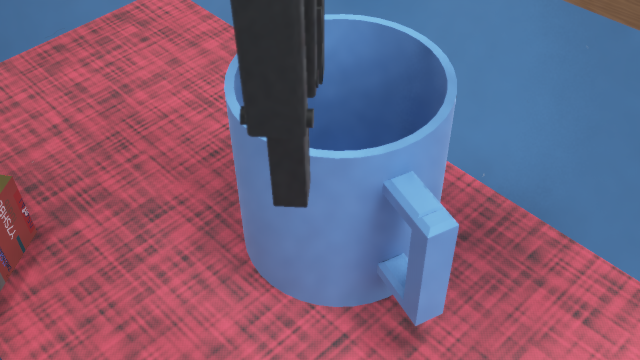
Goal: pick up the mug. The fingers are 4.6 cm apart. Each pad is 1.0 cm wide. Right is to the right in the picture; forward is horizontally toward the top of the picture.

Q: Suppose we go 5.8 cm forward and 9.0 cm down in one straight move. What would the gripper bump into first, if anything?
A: The mug
